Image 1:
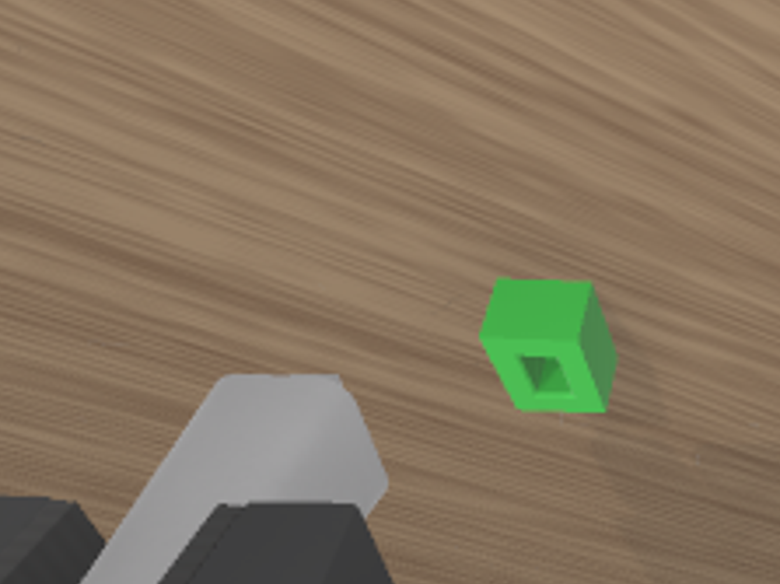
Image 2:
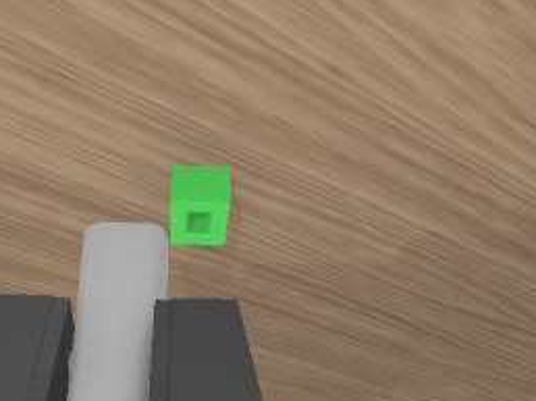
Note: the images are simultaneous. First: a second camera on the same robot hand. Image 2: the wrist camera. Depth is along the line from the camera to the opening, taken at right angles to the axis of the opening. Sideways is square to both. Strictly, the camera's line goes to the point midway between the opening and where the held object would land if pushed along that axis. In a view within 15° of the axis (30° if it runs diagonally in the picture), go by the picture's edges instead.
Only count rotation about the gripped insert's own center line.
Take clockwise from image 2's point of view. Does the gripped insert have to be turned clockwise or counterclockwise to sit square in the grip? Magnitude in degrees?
0.0 degrees
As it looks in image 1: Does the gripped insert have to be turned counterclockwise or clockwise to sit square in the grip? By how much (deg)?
0.0 degrees
